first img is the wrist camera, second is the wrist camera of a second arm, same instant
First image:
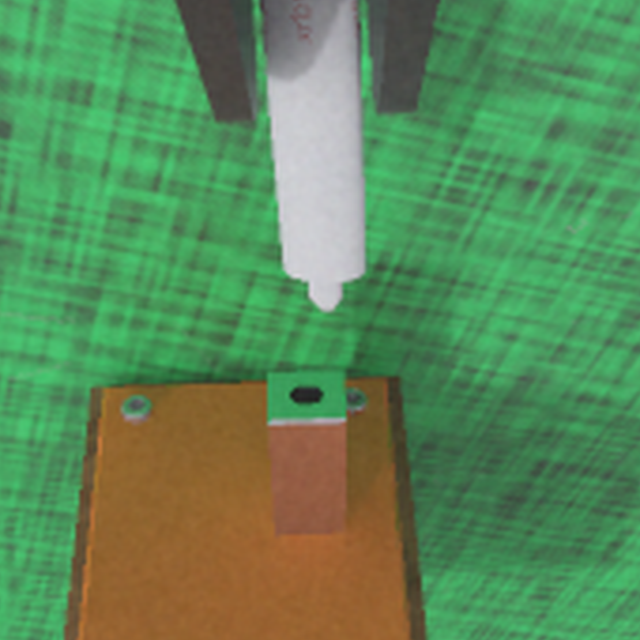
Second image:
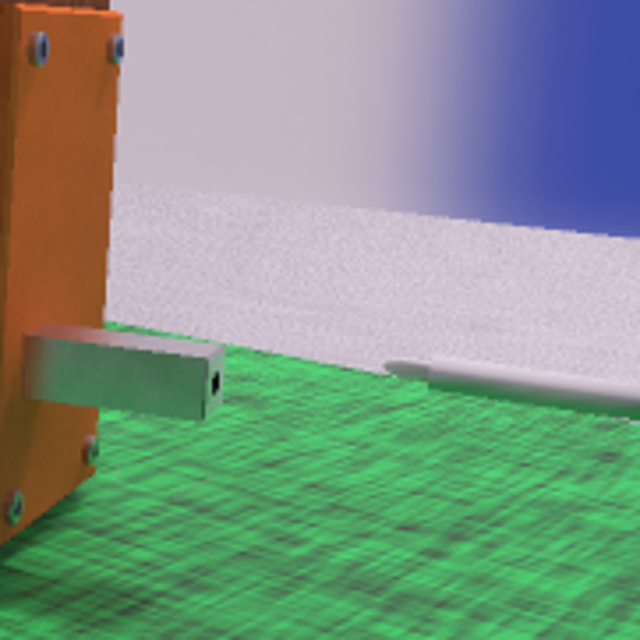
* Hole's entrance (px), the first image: [306, 395]
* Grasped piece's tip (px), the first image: [327, 306]
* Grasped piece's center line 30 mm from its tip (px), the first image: [313, 71]
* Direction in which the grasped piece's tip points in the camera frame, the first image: [0.03, 0.68, 0.73]
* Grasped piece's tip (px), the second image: [384, 365]
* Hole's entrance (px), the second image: [215, 383]
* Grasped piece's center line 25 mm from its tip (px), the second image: [596, 396]
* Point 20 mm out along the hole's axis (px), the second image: [370, 403]
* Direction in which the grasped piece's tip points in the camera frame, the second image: [-0.95, -0.12, 0.28]
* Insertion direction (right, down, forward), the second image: [-0.94, -0.09, 0.32]
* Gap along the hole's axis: 21.7 mm
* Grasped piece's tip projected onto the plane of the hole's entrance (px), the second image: [214, 344]
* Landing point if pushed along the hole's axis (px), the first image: [327, 429]

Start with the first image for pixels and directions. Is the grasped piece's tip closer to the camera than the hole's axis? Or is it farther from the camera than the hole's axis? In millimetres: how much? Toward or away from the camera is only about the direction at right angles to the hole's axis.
Closer, 5.5 mm

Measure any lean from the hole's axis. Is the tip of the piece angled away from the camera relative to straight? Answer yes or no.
no

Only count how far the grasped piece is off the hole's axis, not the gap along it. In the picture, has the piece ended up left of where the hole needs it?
No

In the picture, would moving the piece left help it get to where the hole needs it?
Yes

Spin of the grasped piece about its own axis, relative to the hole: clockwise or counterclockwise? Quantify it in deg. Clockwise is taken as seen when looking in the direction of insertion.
Hard to tell from this view: probably between 21 degrees clockwise and 9 degrees counterclockwise. A closer look or another angle would help.

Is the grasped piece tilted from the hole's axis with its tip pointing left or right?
Right

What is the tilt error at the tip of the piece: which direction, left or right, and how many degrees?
Right, 2°

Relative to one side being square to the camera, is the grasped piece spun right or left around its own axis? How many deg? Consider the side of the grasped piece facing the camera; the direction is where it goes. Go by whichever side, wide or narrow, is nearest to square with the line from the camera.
Unclear from this view: somewhere between 14 degrees left and 25 degrees right. A closer look or another angle would help.

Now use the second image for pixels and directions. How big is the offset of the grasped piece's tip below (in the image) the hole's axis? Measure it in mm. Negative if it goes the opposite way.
-4.9

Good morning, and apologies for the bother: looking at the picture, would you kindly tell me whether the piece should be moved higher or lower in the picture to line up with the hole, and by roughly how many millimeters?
Lower, by 4.9 mm

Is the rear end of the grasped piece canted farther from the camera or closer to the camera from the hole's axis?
Farther

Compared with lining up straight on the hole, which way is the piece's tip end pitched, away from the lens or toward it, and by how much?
Toward the lens, 3°
